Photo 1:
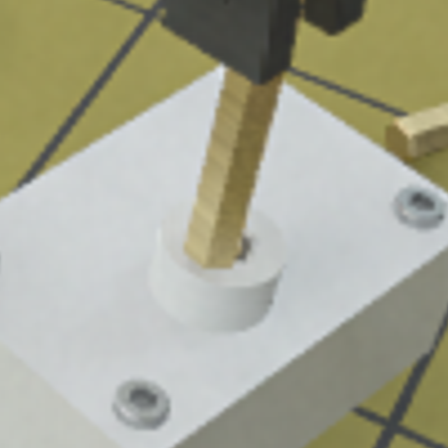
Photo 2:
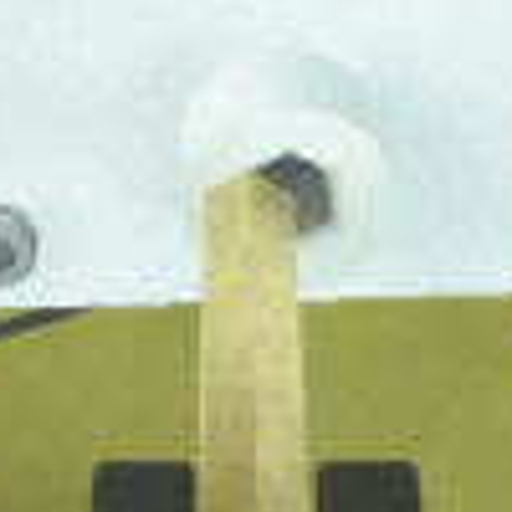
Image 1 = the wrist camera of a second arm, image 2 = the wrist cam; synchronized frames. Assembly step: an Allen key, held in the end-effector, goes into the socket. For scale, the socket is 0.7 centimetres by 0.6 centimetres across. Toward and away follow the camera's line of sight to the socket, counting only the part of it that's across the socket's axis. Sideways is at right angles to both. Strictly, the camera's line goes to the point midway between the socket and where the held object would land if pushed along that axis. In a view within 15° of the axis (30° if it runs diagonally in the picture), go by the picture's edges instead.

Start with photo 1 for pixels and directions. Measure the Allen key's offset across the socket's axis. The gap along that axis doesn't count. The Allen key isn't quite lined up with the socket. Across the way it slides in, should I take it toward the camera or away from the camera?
away
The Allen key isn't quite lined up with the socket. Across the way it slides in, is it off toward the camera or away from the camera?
toward
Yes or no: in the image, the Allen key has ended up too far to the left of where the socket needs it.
Yes
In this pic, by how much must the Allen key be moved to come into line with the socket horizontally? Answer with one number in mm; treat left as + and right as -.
-1.0 mm
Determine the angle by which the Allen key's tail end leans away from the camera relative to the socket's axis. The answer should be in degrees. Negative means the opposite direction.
-2
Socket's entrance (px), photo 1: (223, 240)
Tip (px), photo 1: (210, 251)
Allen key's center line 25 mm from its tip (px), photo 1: (250, 94)
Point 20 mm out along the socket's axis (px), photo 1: (260, 113)
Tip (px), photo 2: (247, 211)
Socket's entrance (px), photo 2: (289, 203)
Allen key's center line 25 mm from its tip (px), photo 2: (251, 460)
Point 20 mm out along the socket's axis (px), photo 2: (313, 393)
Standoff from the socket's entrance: 0.3 mm
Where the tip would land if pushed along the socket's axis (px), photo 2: (247, 209)
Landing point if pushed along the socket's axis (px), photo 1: (210, 253)
